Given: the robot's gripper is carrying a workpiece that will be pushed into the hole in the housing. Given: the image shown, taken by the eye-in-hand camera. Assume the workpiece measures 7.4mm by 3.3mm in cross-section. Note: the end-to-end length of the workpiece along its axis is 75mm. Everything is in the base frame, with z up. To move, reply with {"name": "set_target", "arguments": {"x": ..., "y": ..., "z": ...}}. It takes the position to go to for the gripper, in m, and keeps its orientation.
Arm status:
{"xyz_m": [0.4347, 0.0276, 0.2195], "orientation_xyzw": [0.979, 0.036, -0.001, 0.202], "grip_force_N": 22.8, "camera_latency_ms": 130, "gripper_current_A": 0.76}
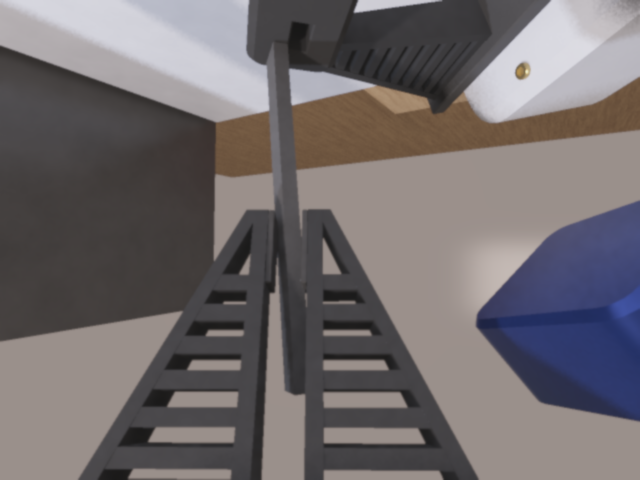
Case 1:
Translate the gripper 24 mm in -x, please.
{"name": "set_target", "arguments": {"x": 0.4107, "y": 0.0276, "z": 0.2195}}
